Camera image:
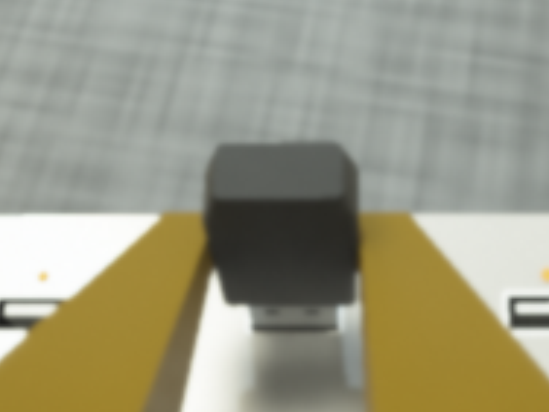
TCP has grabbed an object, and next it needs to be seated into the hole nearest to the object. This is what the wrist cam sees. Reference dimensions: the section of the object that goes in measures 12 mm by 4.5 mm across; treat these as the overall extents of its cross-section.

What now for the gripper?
It's lined up and straight, so push it straight in.
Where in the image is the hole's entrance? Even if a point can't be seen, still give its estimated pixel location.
[294, 313]
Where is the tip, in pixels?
[293, 309]
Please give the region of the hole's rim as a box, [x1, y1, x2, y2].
[248, 295, 339, 331]
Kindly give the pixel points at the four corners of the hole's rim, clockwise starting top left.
[250, 295], [339, 295], [339, 331], [248, 331]
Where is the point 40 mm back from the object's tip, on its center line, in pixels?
[279, 182]
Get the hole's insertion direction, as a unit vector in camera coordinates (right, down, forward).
[0.01, 0.60, 0.80]
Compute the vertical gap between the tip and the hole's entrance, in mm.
1.5 mm
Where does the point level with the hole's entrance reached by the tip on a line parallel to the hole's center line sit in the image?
[294, 313]
